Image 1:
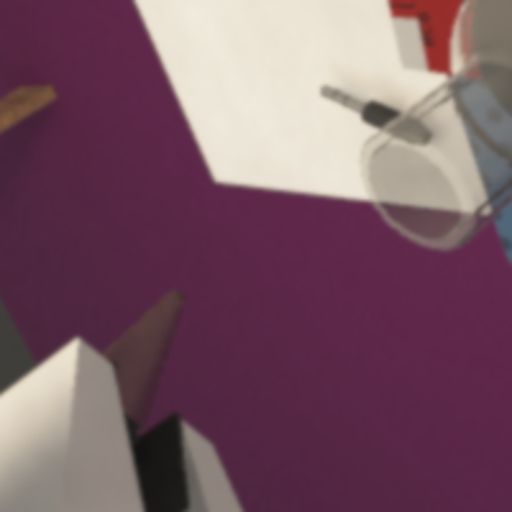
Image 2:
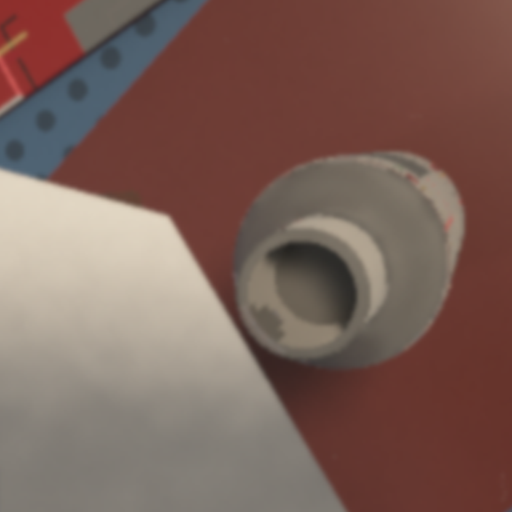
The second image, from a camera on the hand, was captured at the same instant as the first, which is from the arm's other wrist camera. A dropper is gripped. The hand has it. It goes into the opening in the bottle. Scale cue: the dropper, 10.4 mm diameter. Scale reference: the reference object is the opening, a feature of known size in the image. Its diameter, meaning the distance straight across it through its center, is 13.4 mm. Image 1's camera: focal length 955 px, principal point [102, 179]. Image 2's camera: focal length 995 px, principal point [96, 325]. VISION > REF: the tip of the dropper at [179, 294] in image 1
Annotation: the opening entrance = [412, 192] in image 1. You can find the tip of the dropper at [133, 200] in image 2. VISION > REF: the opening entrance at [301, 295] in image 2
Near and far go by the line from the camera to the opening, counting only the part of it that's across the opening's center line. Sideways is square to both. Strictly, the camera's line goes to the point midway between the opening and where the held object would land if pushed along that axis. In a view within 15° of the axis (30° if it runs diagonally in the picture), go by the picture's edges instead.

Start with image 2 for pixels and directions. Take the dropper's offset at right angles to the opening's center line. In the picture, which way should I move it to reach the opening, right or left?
right
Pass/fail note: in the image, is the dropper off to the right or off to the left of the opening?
Off to the left
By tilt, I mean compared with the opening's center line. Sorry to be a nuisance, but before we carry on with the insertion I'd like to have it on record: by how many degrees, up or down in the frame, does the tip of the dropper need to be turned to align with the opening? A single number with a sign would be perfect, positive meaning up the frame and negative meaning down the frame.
-15°
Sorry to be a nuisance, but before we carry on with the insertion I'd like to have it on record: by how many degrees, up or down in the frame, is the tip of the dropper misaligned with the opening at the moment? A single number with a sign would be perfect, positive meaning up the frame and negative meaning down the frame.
+15°
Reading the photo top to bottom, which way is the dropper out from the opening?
Toward the top
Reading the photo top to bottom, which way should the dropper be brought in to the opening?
Toward the bottom
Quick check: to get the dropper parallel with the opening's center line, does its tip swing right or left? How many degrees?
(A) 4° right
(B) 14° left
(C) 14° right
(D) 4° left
B
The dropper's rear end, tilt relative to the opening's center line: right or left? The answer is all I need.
left
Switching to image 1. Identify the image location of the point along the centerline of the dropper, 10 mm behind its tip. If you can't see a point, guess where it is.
[136, 360]
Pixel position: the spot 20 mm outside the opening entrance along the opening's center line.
[298, 285]
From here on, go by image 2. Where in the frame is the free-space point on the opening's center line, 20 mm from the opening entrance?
[268, 322]
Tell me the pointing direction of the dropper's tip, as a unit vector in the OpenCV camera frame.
[0.56, -0.40, 0.72]
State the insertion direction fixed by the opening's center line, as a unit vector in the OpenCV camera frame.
[0.36, -0.17, 0.92]
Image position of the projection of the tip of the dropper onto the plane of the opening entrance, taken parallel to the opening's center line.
[199, 189]
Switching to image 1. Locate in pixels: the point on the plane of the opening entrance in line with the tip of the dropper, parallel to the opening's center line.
[313, 192]
